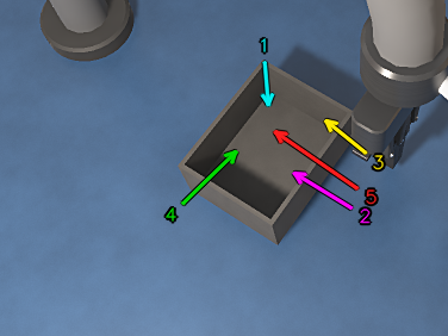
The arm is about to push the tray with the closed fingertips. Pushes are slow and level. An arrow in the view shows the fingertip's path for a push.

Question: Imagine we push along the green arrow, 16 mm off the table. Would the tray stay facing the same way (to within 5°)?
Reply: No
